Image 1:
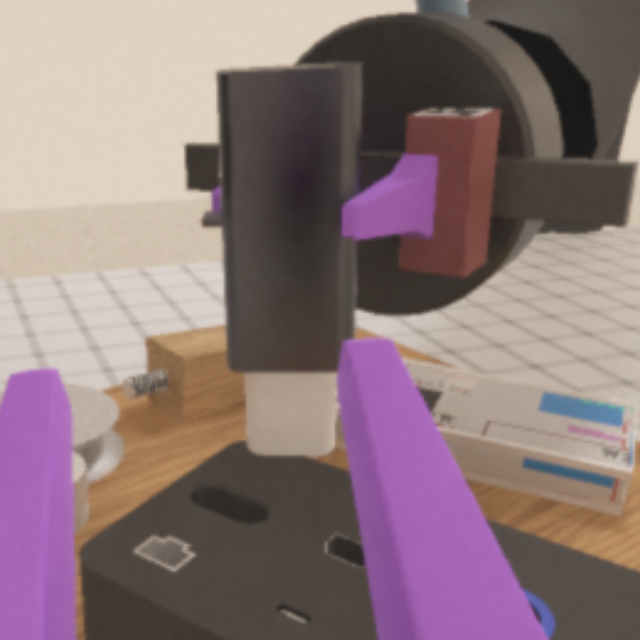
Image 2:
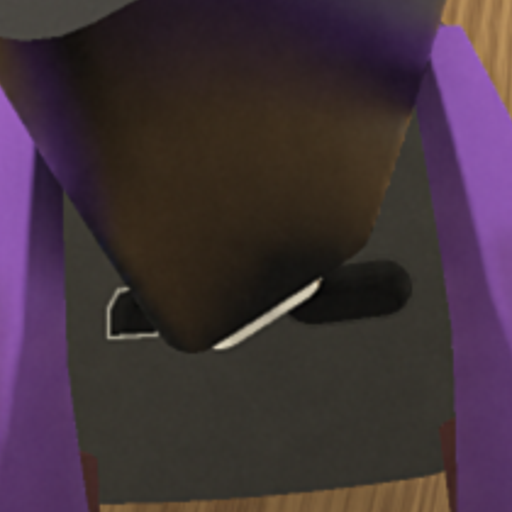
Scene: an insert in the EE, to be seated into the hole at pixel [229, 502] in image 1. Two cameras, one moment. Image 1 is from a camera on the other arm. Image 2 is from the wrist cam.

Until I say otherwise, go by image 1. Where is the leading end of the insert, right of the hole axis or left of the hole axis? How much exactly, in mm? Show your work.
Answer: Tip at (290, 447), hole at (229, 502)
Gap along the axis ≈ 21.9 mm
Pushed straight in, it lands at (286, 515)
Its miss has a component of 57.3 px right
Scale that way ≈ 3.52 px/mm
Offset = 57.3 / 3.52 = 16.3 mm
Answer: Right, 16.3 mm

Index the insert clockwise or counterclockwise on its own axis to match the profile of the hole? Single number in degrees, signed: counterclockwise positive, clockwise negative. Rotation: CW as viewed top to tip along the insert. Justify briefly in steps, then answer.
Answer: Across its tip, its midline runs from (249, 446) to (332, 447)
Matched to the hole, that would run from (256, 437) to (327, 457)
So it's rolled about 29° counterclockwise
Answer: -29

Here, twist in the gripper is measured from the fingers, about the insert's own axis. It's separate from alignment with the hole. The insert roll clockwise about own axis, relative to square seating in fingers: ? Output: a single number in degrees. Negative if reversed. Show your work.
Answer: Across its tip, its midline runs from (249, 446) to (332, 447)
Square in the fingers, that would run from (256, 437) to (327, 457)
So it's rolled about 29° counterclockwise
Answer: -29

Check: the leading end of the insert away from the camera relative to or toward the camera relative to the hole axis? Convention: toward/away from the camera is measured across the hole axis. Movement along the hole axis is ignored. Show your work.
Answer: Image 1: tip at (290, 447), hole at (229, 502)
Image 2: tip at (255, 297), hole at (348, 290)
Let g be the gap along the axis, d the offset away from image 1's camera, and s the offset to the right in image 1
s ≈ 16.3 mm
In image 1 it looks 15.4 mm out along the axis: 0.84 g + 0.54 d - 0.02 s = 15.4
In image 2 it looks -3.2 mm out along the axis: 0.24 g - 0.67 d - 0.7 s = -3.2
Solving: g = 21.6 mm, d = -4.5 mm
Answer: Toward

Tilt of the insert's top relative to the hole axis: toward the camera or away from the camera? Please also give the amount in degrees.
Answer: Away, 1°
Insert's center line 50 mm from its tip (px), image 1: (289, 266)
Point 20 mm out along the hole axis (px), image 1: (231, 441)
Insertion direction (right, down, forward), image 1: [-0.01, 0.90, 0.43]
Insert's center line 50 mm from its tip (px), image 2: (243, 172)
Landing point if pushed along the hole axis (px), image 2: (264, 323)
